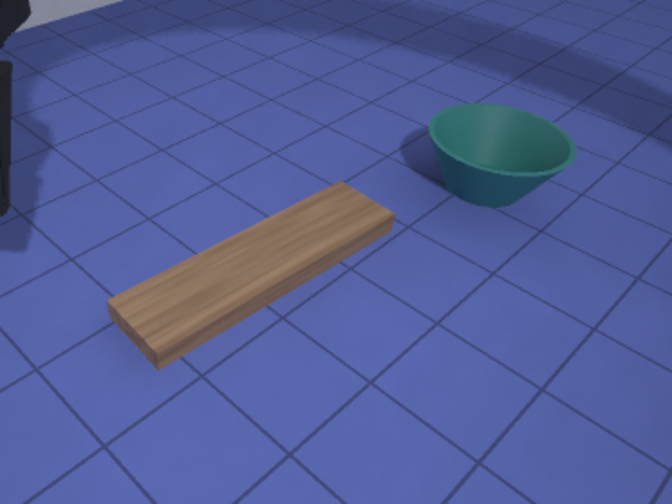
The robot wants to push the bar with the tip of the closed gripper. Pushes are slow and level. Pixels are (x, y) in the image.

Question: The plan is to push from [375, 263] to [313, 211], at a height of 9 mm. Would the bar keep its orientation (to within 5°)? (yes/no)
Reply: no
